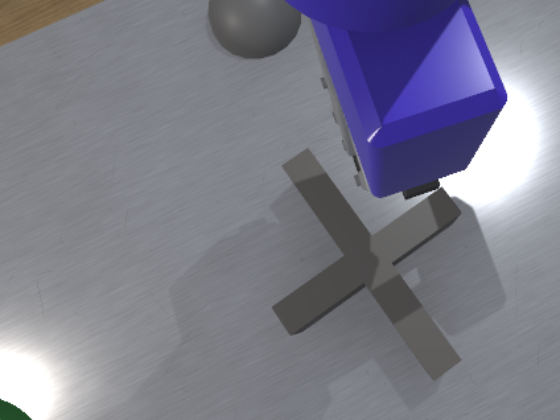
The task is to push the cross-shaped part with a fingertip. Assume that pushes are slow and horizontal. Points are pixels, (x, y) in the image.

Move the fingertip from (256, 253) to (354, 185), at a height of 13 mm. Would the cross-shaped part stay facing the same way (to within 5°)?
No
